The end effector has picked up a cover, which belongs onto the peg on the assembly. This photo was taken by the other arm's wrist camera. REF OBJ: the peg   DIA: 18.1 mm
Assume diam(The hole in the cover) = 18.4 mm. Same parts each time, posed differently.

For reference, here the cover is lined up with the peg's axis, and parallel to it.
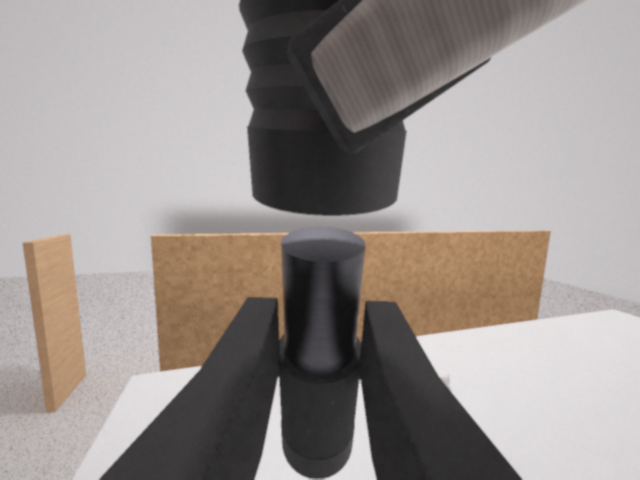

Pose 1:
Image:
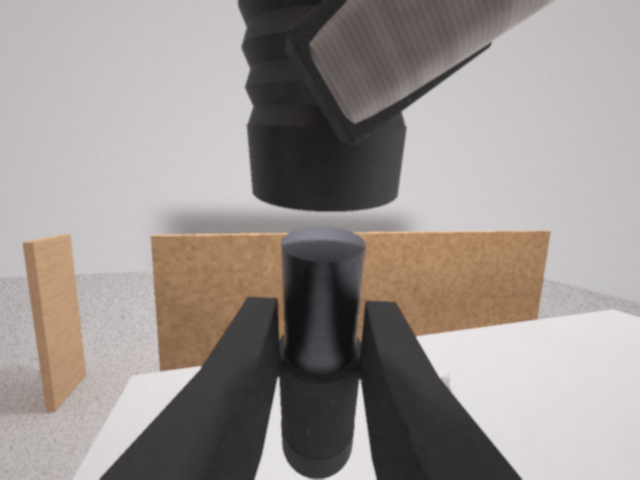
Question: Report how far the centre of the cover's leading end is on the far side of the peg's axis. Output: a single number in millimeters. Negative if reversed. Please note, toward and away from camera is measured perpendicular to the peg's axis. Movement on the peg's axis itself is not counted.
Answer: 0.1
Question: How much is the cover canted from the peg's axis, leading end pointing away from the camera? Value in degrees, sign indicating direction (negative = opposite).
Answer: 0
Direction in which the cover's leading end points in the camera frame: [-0.02, 0.91, 0.41]

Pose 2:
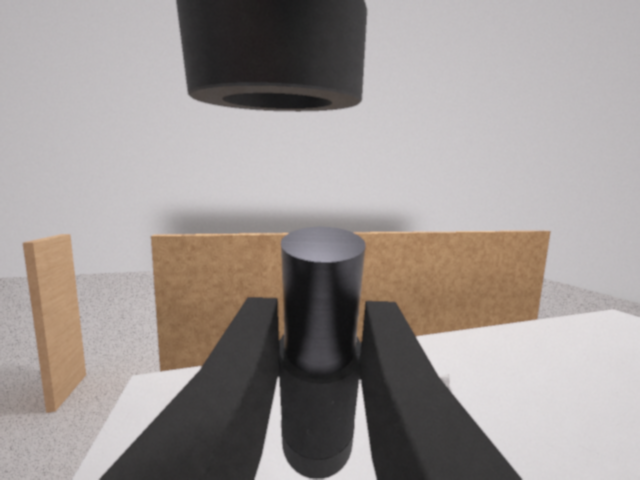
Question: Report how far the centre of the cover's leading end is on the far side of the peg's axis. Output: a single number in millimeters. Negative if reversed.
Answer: -1.1
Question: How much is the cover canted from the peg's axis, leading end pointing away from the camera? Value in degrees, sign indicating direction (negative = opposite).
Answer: -5
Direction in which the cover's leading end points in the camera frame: [-0.02, 0.94, 0.33]

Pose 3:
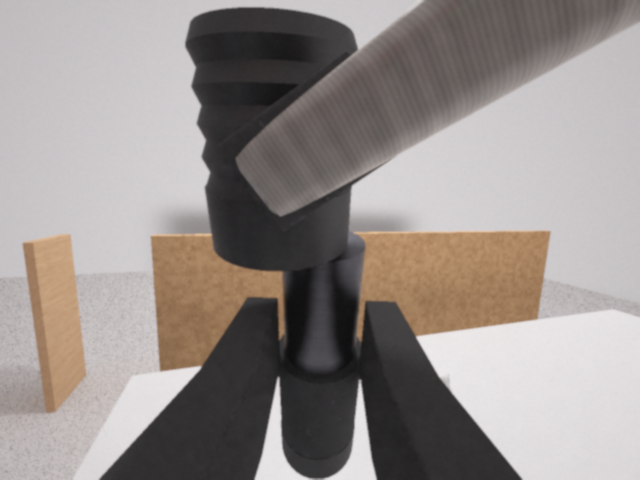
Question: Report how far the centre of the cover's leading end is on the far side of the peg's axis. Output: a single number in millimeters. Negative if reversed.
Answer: 1.1
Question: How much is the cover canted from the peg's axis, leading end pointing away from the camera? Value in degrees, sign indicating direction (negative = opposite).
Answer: 0
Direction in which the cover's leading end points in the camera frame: [-0.02, 0.91, 0.41]

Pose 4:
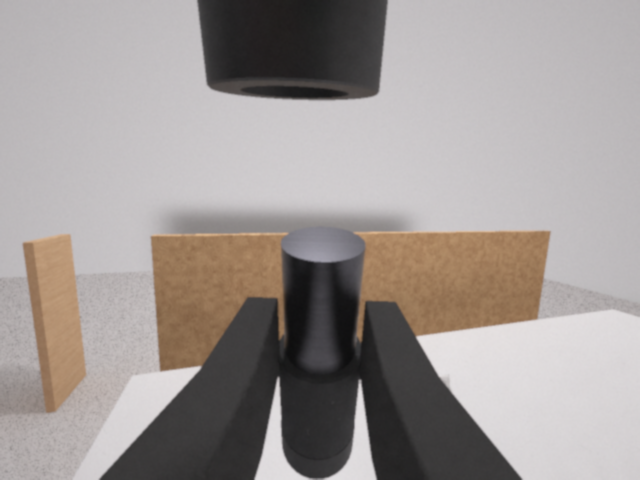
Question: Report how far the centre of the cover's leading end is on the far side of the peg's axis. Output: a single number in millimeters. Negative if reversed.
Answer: -0.4
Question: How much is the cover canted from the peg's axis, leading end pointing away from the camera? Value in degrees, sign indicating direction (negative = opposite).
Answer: -2
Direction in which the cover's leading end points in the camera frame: [-0.03, 0.92, 0.38]

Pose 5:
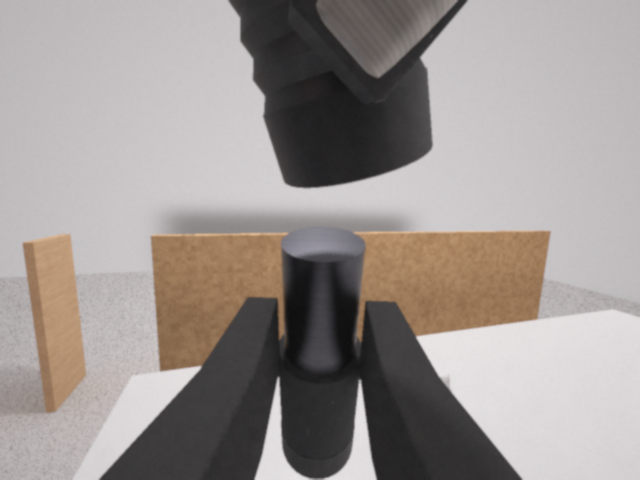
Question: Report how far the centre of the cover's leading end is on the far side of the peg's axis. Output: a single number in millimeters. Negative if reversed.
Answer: 1.1
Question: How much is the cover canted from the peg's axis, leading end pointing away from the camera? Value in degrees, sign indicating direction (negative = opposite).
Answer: 4
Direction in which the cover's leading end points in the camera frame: [0.25, 0.86, 0.44]
